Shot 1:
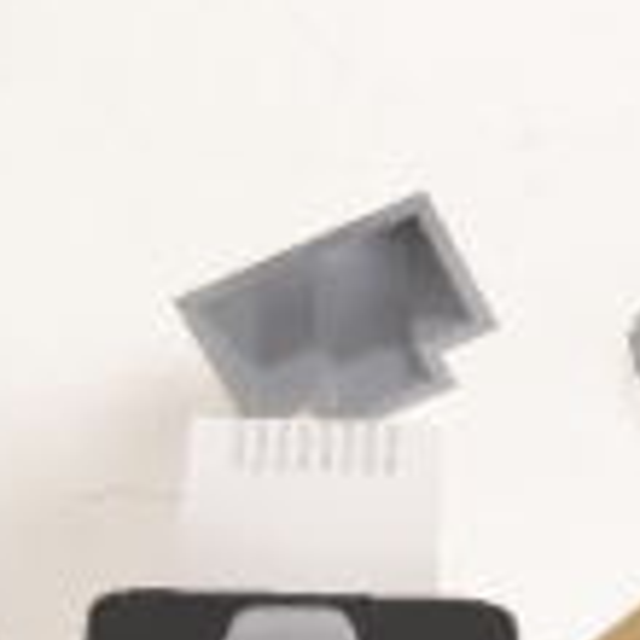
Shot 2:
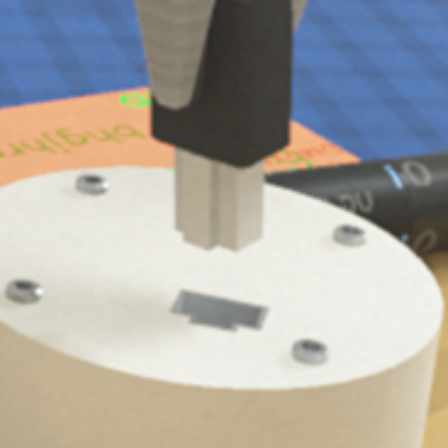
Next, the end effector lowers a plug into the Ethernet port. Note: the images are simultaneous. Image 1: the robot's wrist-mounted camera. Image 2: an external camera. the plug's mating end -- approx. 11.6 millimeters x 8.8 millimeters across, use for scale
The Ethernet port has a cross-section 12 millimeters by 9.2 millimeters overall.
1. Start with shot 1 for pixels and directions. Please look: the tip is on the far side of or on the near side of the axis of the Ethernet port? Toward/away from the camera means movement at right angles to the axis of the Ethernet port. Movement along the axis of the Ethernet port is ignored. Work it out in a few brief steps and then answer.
Shot 1: tip at [317, 472], Ethernet port at [336, 313]
Shot 2: tip at [218, 235], Ethernet port at [220, 309]
Let g be the gap along the axis, d the offset away from shot 1's camera, and s the offset to the right in shot 1
s ≈ -1.3 mm
In shot 1 it looks 7.4 mm out along the axis: 0.52 g + 0.85 d + 0.01 s = 7.4
In shot 2 it looks 10.9 mm out along the axis: 0.9 g - 0.37 d - 0.22 s = 10.9
Solving: g = 12.3 mm, d = 1.2 mm
Final answer: far side
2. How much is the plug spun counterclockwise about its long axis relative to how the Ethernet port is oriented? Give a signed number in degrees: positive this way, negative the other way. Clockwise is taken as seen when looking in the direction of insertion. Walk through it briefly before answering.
Across its tip, its midline runs from [193, 468] to [441, 475]
Matched to the Ethernet port, that would run from [207, 511] to [429, 432]
So it's rolled about 26° clockwise
Final answer: -26
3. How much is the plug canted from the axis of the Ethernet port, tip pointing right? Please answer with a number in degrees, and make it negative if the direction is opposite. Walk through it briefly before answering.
Tip at [317, 472]
10 mm back along its center line: [308, 614]
If it were straight, that would be at [322, 599]
The difference has a component of 15.0 px left
At about 22.49 px/mm, that's 15.0 / 22.49 = 0.7 mm
Its rear end leans asin(0.7 / 10) = 4° that way, so its tip points right
Final answer: 4
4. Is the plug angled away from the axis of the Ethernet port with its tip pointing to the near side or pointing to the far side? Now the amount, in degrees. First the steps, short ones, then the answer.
If it were straight, the plug would be seen about 34° from end-on
It's seen about 39° from end-on
Its rear end leans 39 - 34 = 5° to the far side, so its tip points to the near side
Final answer: near side, 5 degrees
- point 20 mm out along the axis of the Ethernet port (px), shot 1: [348, 547]
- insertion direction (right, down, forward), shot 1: [-0.02, -0.55, 0.84]
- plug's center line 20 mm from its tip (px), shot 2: [220, 111]
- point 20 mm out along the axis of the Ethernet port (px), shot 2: [235, 188]
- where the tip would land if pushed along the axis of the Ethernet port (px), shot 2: [208, 309]
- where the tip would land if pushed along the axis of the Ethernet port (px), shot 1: [311, 334]
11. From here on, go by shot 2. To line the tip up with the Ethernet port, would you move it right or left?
right
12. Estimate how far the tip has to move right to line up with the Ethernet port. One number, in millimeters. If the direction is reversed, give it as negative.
1.7
